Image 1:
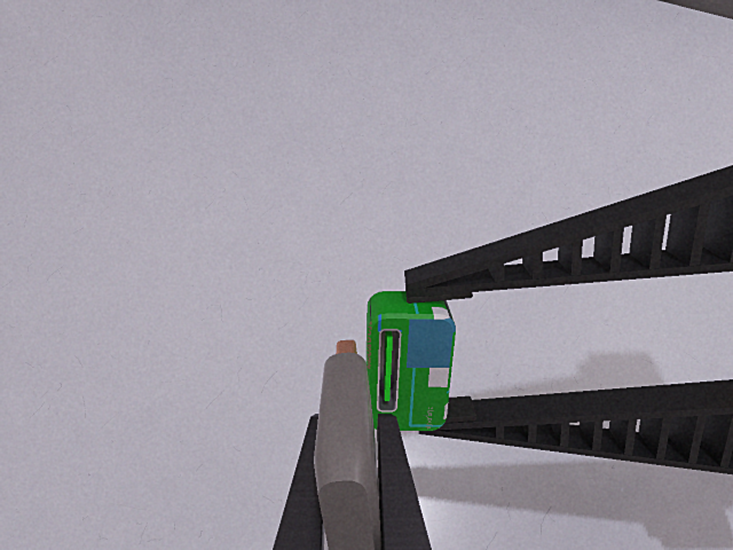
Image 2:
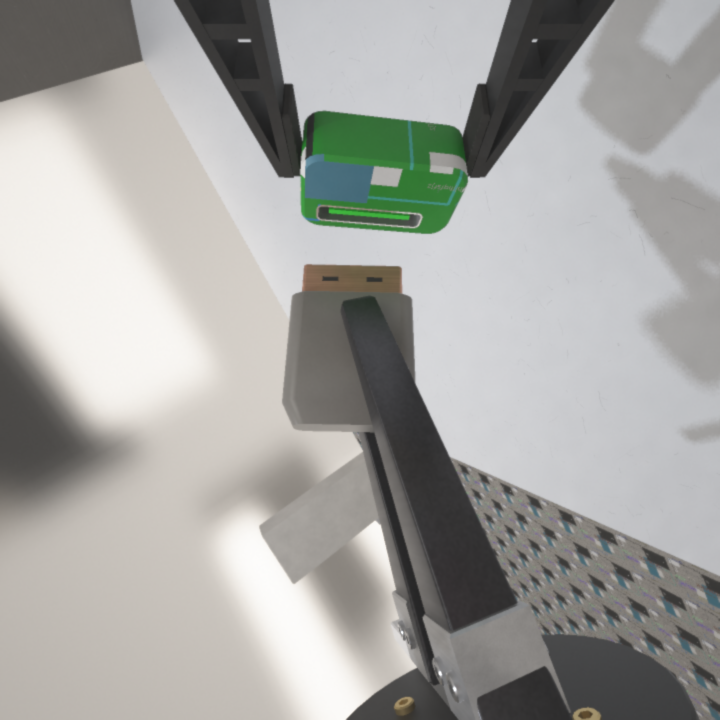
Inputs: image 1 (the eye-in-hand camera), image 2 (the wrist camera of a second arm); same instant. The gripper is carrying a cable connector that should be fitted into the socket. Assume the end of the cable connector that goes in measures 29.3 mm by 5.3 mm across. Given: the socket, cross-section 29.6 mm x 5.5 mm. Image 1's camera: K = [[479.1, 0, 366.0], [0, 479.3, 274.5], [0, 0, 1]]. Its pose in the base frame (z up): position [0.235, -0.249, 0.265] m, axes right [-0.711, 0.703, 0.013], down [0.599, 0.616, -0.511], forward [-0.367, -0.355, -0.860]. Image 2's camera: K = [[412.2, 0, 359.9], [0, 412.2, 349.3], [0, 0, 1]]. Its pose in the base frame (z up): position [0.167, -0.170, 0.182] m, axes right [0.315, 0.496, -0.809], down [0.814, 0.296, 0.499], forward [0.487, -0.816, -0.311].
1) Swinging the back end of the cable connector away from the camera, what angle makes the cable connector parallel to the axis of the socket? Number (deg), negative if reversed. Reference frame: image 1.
1
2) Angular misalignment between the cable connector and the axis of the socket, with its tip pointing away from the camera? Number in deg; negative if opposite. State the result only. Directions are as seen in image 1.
1
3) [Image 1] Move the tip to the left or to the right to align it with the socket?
right
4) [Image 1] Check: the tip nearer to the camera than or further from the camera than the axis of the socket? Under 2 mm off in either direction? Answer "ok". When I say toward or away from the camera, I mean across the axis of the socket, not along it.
nearer
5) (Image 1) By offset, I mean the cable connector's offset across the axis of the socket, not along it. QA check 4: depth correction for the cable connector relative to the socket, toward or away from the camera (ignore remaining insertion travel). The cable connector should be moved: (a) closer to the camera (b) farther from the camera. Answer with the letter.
b
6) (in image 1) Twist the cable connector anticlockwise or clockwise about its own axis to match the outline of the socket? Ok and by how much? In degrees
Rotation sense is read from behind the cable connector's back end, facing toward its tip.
clockwise, 7°
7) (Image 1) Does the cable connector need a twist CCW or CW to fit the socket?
It needs a 7° twist CW.
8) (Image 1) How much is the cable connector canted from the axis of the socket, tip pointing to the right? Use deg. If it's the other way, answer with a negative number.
-1
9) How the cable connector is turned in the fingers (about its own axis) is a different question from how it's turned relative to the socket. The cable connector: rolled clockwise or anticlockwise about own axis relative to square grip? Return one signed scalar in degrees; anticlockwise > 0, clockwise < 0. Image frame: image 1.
7
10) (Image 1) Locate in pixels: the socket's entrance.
(388, 372)
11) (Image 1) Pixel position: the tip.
(351, 384)
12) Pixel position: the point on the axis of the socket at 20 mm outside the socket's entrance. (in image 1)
(392, 416)
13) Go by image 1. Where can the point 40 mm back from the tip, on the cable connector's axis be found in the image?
(350, 501)
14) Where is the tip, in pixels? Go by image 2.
(352, 269)
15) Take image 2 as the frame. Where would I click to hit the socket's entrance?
(369, 216)
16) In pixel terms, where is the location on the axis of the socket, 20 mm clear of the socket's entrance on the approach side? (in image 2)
(370, 276)
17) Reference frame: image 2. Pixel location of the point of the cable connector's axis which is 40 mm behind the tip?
(349, 397)
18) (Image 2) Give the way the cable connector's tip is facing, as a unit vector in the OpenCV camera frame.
[0.01, -0.92, 0.39]
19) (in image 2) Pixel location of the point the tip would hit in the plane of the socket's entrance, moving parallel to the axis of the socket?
(352, 239)
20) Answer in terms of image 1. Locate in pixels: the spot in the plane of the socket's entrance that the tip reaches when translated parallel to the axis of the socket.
(352, 361)
